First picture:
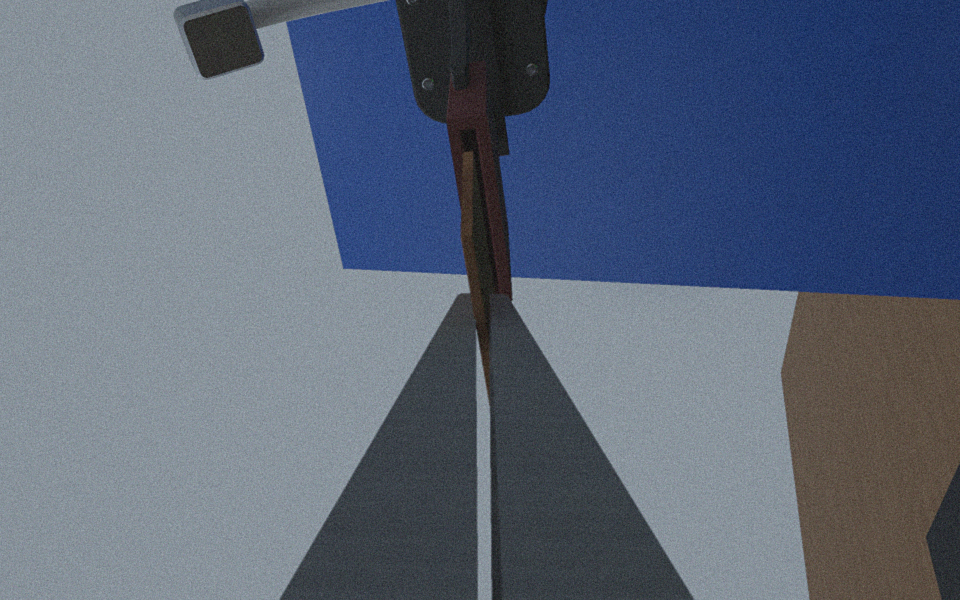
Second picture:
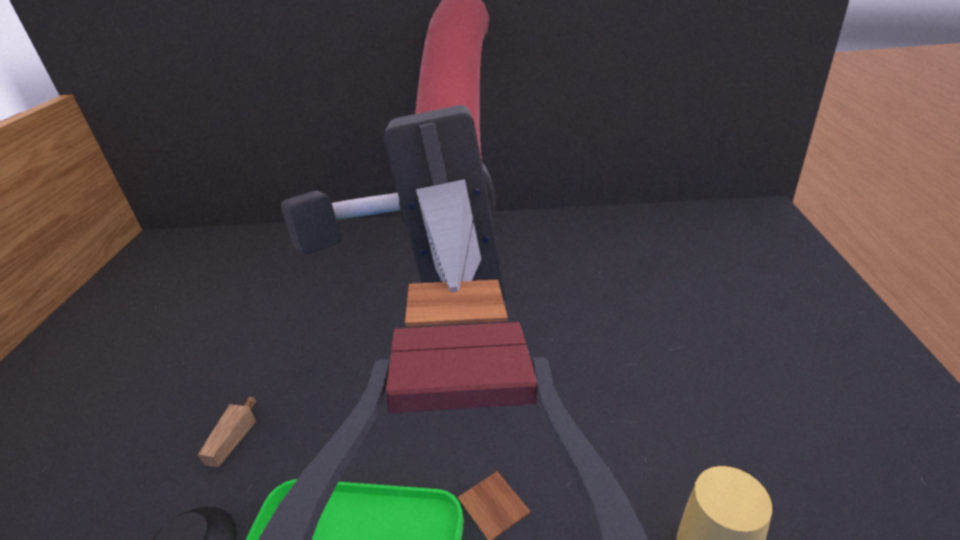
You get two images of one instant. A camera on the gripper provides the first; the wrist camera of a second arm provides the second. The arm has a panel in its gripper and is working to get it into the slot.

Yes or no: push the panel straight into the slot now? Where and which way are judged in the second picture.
Yes. It's lined up and straight, so slide it straight in.

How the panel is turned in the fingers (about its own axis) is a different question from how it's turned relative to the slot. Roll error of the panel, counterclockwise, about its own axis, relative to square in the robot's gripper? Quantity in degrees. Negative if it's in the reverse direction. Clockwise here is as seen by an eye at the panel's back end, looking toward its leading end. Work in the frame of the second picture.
10
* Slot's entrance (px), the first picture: (481, 216)
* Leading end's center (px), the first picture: (481, 238)
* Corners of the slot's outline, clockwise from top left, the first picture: (461, 131), (475, 129), (499, 292), (486, 294)
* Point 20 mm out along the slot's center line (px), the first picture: (481, 255)
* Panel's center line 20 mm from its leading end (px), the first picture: (482, 281)
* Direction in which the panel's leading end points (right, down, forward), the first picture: [0.00, -0.54, 0.84]
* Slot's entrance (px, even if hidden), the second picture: (457, 335)
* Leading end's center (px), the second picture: (456, 322)
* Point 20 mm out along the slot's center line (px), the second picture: (456, 313)
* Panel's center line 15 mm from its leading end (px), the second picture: (455, 306)
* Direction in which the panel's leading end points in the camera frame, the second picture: [0.08, 0.40, -0.91]
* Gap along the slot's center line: 11.6 mm
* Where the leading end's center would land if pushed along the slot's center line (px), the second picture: (457, 335)
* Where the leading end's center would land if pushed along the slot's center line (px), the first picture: (481, 216)
